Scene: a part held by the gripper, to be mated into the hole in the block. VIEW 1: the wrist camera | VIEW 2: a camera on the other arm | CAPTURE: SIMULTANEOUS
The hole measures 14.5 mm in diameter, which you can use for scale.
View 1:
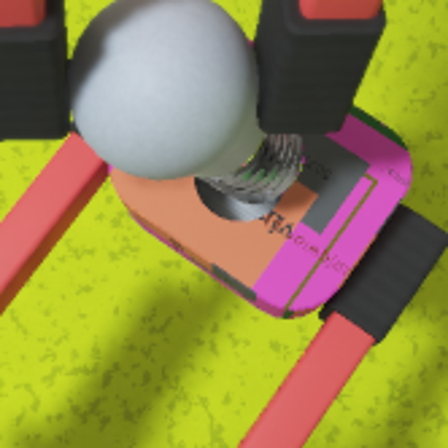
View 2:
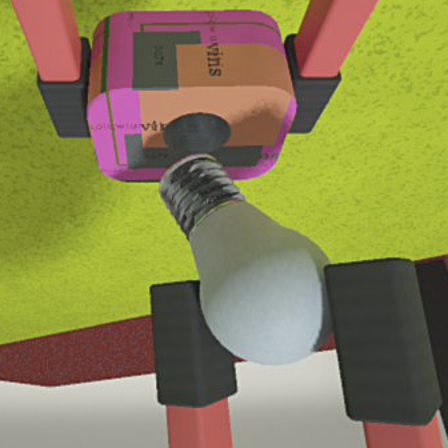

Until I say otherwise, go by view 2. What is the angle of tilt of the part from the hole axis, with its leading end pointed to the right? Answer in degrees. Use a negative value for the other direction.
-25
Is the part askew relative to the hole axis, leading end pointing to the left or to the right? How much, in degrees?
25° left
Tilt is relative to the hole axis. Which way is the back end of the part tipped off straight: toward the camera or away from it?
The back end is tipped toward the camera.
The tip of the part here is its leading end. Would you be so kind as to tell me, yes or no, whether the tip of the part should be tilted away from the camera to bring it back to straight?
No
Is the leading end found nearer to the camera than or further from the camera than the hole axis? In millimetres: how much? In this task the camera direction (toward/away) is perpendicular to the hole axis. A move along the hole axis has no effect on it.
2 mm further
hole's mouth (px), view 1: (240, 176)
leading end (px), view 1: (261, 160)
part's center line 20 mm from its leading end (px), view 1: (196, 111)
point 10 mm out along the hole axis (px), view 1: (240, 161)
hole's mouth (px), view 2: (196, 134)
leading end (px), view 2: (187, 177)
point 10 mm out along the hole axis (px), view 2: (199, 174)
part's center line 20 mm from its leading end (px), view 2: (240, 252)
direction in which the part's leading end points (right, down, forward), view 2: [-0.44, -0.69, 0.57]
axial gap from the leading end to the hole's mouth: 9 mm
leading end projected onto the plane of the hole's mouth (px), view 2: (185, 140)
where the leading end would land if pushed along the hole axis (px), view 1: (259, 174)
